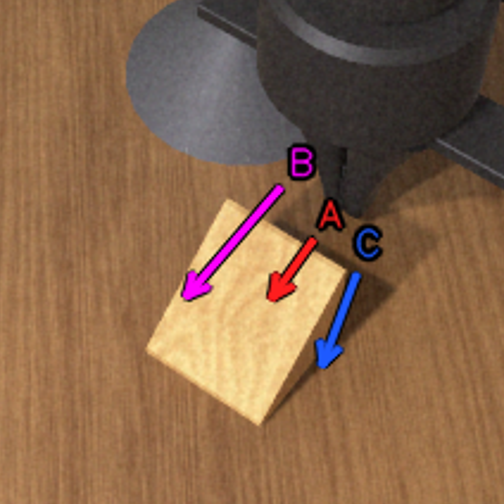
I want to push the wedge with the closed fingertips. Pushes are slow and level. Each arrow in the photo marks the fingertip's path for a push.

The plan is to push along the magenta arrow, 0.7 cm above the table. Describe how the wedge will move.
It slides, and turns counterclockwise by about 55° (seen from above).
